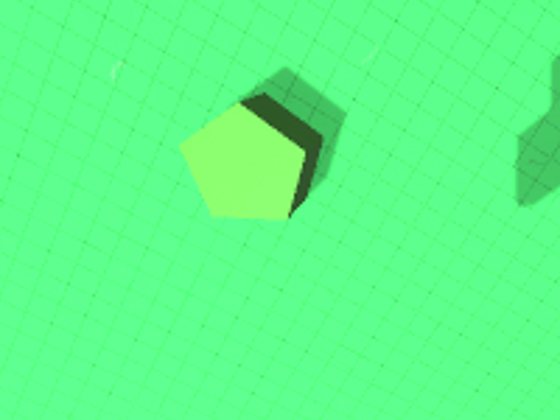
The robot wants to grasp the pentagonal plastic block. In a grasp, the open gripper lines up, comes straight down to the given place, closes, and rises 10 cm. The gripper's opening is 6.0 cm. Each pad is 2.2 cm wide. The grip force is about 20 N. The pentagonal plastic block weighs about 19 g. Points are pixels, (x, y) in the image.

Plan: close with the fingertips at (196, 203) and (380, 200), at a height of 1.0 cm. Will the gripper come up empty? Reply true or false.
false
